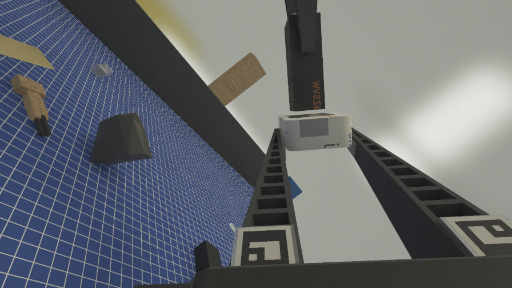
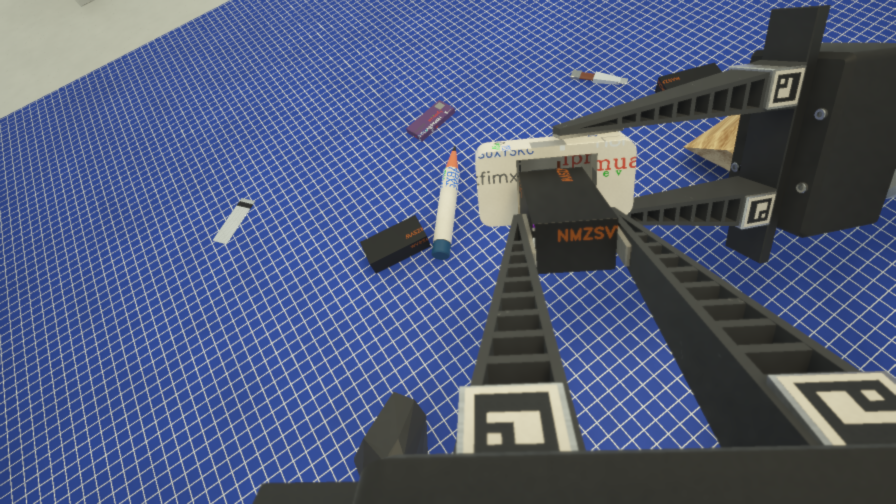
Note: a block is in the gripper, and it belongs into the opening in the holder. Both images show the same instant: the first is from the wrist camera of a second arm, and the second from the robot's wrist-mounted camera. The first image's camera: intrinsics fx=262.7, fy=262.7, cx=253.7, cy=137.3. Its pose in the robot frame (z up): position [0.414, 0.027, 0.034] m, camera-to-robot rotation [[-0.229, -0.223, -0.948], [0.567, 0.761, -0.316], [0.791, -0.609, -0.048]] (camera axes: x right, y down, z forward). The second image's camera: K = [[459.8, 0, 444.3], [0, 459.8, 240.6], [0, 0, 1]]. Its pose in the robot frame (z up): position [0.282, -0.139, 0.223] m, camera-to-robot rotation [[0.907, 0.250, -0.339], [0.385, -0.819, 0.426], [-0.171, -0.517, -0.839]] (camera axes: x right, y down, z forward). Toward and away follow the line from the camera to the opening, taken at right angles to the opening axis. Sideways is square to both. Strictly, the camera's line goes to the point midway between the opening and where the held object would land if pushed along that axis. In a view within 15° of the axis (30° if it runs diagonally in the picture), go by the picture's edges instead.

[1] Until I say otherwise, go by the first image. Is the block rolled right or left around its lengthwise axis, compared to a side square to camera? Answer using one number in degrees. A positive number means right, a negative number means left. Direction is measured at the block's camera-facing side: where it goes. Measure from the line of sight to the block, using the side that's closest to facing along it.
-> 10
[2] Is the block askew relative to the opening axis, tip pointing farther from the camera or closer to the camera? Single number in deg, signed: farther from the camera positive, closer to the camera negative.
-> 0
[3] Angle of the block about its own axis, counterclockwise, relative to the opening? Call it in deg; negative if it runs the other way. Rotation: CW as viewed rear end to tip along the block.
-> 0
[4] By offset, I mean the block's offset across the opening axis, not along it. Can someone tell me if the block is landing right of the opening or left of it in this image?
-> It's landing left of it.
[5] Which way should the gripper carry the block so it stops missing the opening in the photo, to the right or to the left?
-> It should carry it to the right.
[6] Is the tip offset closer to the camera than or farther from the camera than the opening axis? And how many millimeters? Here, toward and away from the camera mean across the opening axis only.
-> 3 mm farther
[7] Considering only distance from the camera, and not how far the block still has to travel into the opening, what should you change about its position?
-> Move it closer to the camera
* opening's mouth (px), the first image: x=307, y=115
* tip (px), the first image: x=306, y=109
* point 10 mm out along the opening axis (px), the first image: x=306, y=99
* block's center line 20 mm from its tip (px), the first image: x=304, y=78
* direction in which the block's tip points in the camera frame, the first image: [0.08, 0.99, 0.12]
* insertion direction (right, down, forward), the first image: [0.08, 0.99, 0.12]
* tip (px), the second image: x=550, y=189
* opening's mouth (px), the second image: x=556, y=185
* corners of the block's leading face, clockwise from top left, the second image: x=518, y=172, x=582, y=166, x=581, y=207, x=520, y=212
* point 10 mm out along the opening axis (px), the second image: x=560, y=193
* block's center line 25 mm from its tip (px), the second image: x=559, y=212
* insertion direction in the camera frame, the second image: [0.06, -0.43, 0.90]
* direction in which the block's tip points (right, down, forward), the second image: [0.06, -0.43, 0.90]
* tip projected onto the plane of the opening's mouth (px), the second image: x=549, y=187
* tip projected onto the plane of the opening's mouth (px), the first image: x=306, y=115
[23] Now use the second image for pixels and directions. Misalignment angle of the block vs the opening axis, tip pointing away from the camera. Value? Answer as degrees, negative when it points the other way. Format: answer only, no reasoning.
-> 0
